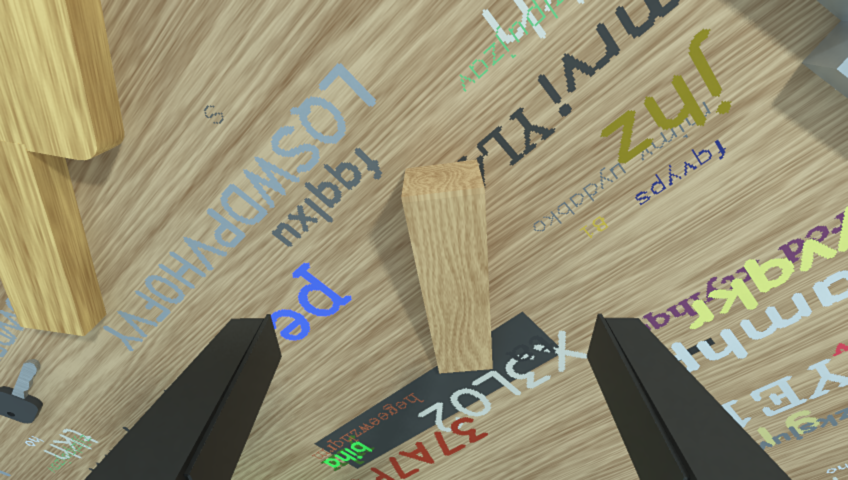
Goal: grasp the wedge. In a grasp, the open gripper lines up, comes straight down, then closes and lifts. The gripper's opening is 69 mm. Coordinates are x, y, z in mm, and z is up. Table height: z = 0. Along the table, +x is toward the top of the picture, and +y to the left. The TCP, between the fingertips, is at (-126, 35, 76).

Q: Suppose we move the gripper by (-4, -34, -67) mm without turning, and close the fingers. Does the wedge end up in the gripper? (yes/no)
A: no

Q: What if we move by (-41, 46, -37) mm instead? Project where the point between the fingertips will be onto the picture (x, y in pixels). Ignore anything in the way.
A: (298, 344)
